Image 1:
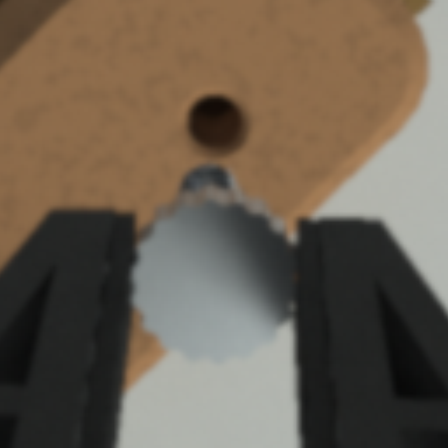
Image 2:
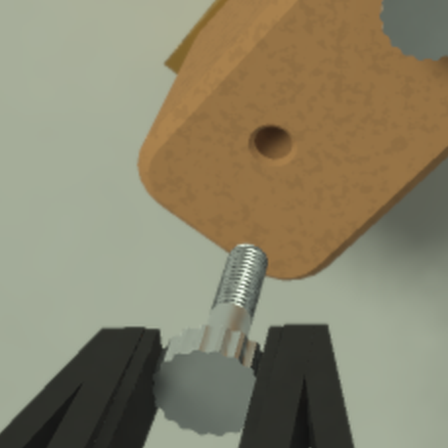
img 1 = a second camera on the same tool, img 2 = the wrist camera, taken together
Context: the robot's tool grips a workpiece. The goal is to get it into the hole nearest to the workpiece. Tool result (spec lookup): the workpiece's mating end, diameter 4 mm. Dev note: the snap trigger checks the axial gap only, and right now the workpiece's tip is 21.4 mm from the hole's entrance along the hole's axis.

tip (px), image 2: (248, 259)
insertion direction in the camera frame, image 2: [0.00, -0.51, 0.86]
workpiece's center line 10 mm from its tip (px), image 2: (229, 324)
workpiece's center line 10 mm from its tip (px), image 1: (211, 235)
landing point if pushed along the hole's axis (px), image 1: (205, 116)
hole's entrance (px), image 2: (272, 145)
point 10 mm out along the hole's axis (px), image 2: (258, 192)

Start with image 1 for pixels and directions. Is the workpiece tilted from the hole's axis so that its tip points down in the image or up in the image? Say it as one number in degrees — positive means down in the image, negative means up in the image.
0
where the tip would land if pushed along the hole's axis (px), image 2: (279, 149)

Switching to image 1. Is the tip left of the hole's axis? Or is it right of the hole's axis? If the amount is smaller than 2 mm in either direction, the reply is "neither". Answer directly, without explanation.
neither

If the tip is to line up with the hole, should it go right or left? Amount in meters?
0.0007 m right
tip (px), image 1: (208, 191)

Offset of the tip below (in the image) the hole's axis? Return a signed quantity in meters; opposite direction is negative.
-0.0005
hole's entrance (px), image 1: (214, 123)

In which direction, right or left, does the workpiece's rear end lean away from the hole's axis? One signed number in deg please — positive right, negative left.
+1
